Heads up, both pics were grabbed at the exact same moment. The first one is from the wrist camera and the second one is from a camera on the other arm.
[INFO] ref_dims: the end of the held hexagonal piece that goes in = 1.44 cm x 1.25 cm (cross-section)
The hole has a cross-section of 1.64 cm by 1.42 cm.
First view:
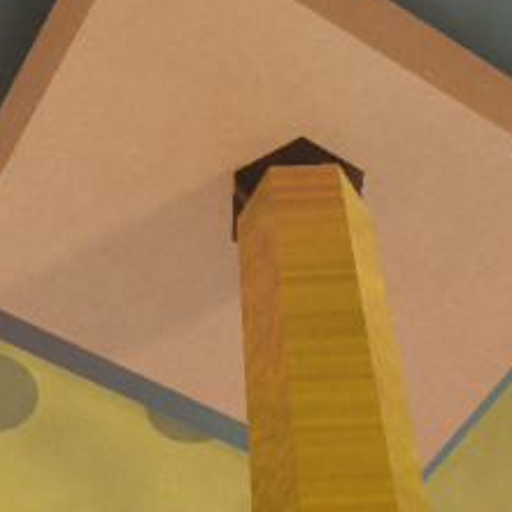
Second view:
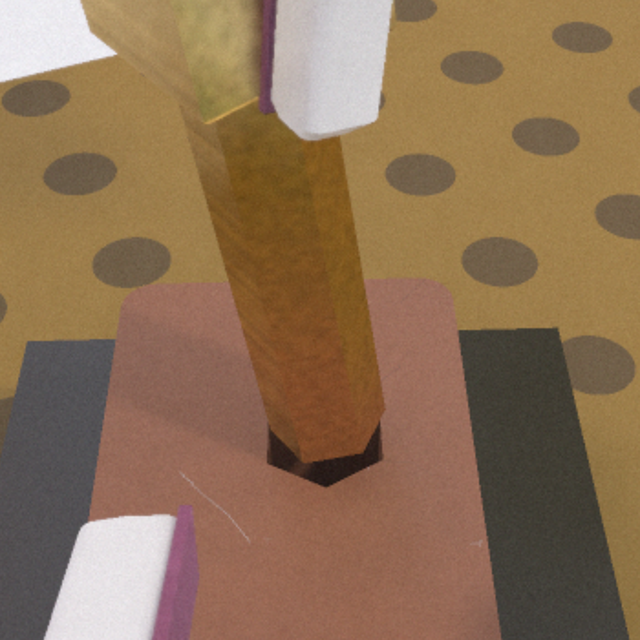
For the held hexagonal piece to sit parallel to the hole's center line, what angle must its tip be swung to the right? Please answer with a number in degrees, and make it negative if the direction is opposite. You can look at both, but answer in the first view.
-5
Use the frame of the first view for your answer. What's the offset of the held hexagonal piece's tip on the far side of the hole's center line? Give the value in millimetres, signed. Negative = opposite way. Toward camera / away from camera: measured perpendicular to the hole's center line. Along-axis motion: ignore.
-0.4
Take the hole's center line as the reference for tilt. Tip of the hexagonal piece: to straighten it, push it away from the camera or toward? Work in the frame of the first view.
Away
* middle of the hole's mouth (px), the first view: (296, 206)
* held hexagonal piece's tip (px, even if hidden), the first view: (302, 212)
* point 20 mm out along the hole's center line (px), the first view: (321, 296)
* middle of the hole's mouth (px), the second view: (324, 436)
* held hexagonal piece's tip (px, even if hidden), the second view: (328, 422)
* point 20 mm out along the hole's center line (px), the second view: (321, 320)
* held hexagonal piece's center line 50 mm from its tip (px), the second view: (252, 80)
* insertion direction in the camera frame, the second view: [-0.03, 0.71, 0.71]
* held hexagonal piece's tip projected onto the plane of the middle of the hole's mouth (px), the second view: (329, 436)
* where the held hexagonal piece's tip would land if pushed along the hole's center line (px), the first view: (300, 202)
